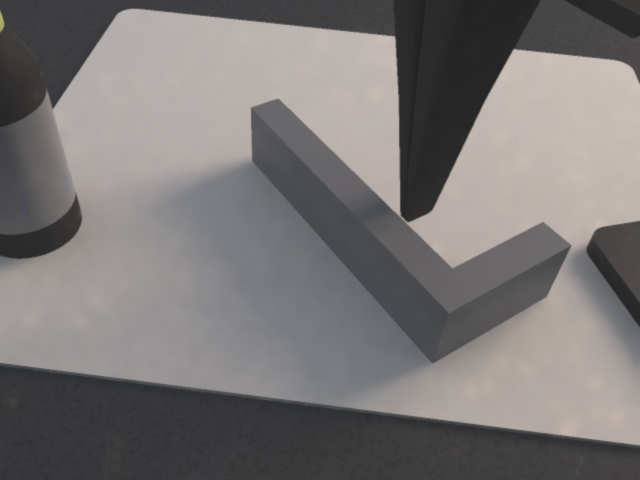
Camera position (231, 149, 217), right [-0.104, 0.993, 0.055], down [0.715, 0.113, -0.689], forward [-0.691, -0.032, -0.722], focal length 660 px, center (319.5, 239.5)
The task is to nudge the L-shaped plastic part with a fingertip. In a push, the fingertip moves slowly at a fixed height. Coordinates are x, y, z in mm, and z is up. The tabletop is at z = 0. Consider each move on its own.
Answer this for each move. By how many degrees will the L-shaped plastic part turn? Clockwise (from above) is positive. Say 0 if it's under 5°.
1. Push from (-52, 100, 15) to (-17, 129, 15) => 0
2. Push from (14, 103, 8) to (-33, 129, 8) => 20
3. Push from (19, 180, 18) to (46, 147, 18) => 0
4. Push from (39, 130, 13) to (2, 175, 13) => 34
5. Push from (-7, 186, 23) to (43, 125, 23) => -30
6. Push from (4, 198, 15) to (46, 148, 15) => 0
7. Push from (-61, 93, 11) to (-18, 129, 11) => 0
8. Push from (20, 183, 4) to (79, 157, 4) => 18
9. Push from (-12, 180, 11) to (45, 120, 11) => -38
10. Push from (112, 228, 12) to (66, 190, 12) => 0
